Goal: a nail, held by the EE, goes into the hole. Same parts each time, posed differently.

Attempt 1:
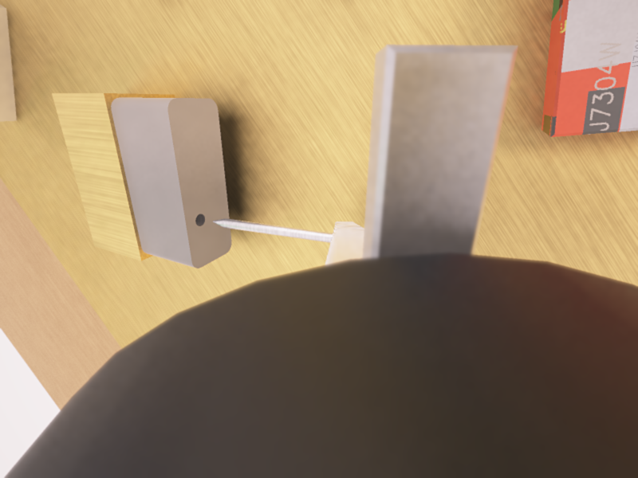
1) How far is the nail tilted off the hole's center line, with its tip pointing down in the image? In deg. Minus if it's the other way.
+3.4
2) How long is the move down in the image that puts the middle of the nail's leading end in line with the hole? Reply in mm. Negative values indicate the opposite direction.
+1
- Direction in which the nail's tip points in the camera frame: [-0.94, -0.13, 0.30]

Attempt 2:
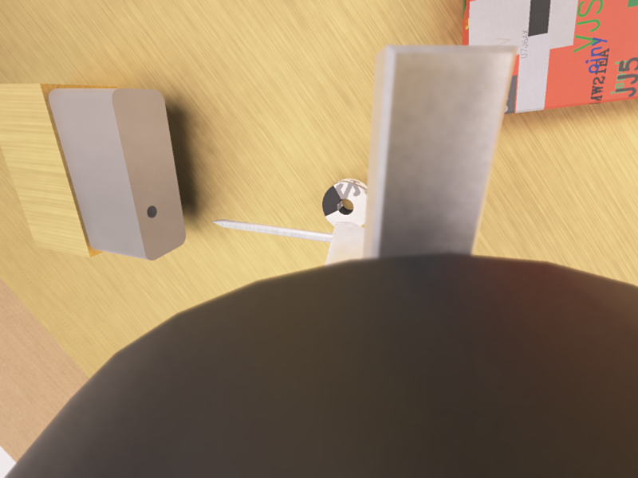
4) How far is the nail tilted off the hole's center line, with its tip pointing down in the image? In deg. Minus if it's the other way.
0.0
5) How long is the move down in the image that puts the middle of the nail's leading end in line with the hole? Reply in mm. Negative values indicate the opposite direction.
0
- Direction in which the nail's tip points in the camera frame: [-0.94, -0.13, 0.30]

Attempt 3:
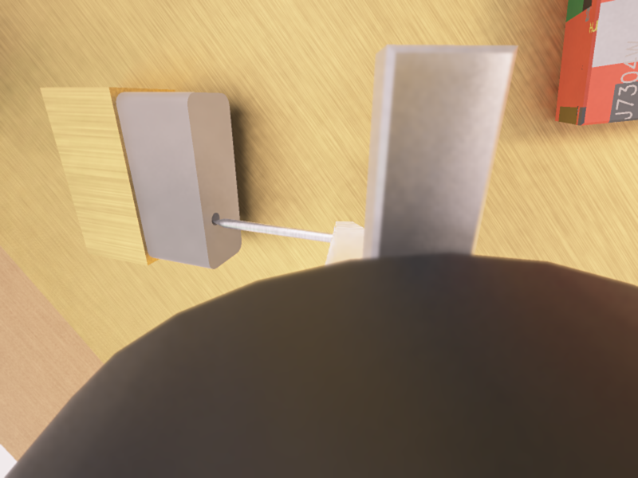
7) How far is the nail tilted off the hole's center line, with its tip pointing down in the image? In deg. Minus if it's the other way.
0.0
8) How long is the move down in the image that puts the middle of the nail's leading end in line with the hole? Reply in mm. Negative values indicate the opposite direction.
-1
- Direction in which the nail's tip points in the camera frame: [-0.94, -0.13, 0.30]

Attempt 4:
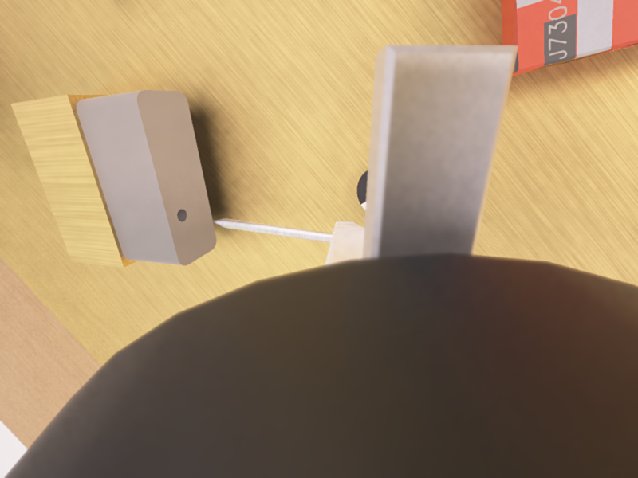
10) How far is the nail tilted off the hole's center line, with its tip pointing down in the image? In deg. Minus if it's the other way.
-4.7
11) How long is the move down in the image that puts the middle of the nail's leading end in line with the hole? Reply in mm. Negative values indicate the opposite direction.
-2
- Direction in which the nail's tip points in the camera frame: [-0.94, -0.13, 0.30]

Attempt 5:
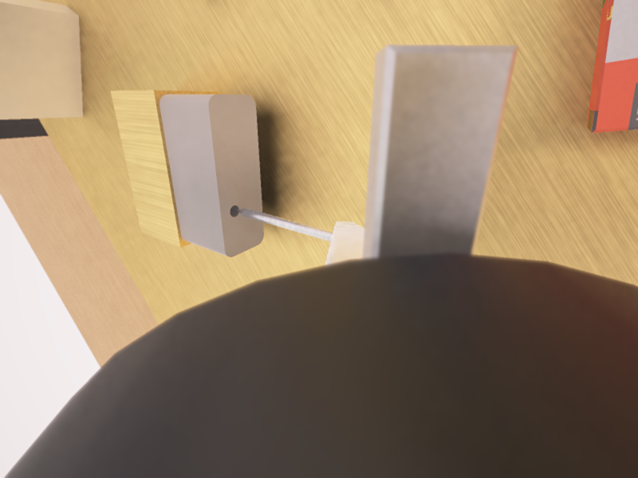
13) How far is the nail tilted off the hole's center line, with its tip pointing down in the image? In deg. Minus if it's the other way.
-1.0
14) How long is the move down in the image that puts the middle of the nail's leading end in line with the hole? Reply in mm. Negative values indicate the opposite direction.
+1
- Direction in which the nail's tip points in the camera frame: [-0.80, -0.24, 0.55]

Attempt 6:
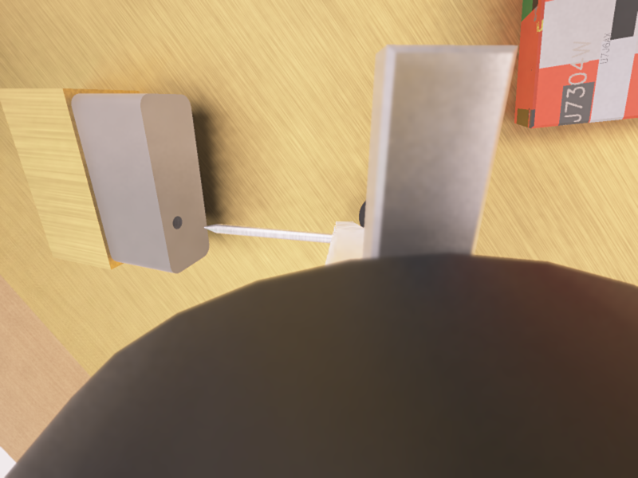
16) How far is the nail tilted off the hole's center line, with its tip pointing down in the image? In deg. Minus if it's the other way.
+3.1
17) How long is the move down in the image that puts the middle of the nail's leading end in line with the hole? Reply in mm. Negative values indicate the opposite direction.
0
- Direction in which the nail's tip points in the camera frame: [-0.98, -0.09, 0.19]

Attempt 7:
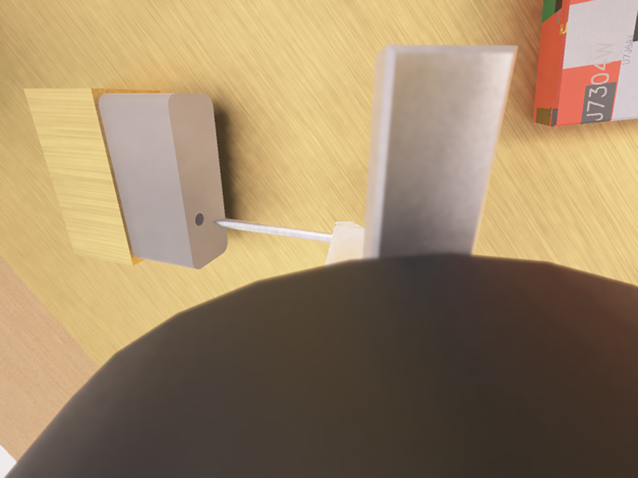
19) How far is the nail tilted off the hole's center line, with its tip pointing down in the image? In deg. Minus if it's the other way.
0.0
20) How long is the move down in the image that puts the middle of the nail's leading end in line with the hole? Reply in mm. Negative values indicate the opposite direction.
0
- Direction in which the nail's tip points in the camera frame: [-0.94, -0.13, 0.30]

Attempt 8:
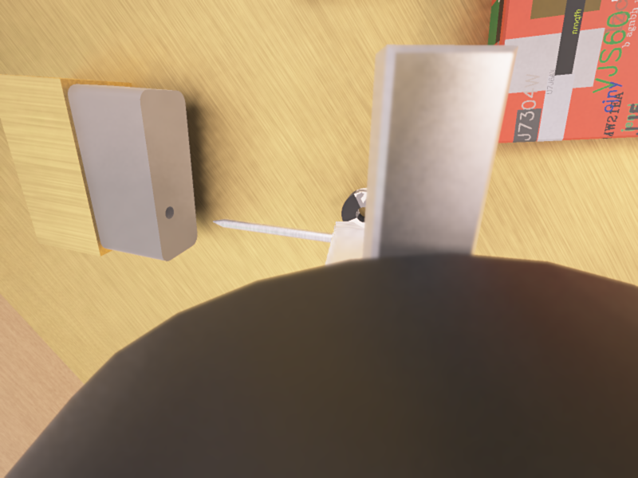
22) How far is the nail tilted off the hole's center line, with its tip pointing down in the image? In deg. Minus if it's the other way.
+1.5
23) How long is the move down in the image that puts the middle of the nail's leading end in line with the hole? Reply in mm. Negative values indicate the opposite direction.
0
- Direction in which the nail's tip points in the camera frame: [-0.94, -0.13, 0.30]
